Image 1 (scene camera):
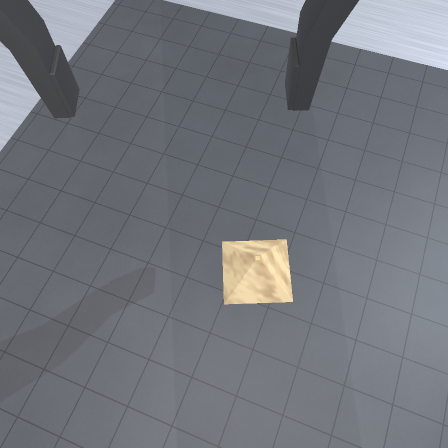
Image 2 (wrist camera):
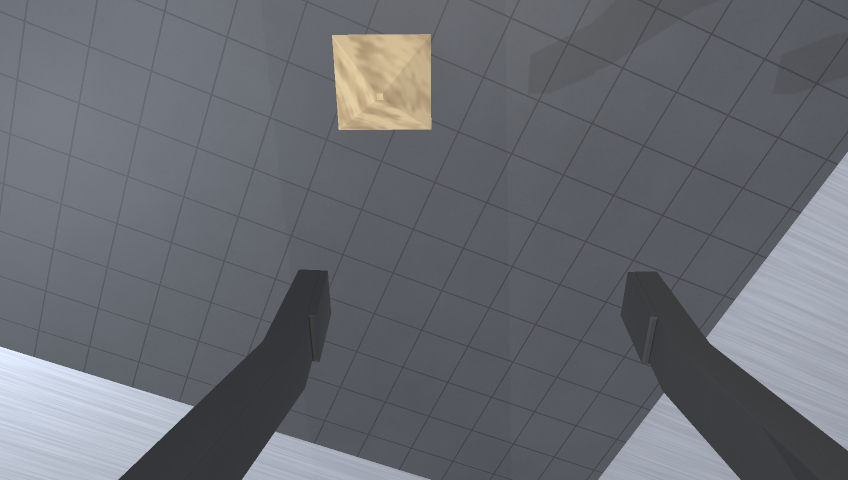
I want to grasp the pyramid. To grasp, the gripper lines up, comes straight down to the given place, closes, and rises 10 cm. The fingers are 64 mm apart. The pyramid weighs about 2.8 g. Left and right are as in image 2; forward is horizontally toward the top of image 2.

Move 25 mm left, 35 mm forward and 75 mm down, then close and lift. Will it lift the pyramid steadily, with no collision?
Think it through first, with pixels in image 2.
Open fingertips: (270, 53) and (488, 54)
Their height above the table: 9 mm
Way in: clear.
The fingers overlap it by 1 mm from their tips.
They meet a corner or a slope.
That's too steep for friction to hold.
Answer: No.

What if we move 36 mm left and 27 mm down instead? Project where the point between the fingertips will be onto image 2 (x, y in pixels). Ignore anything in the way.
(327, 235)
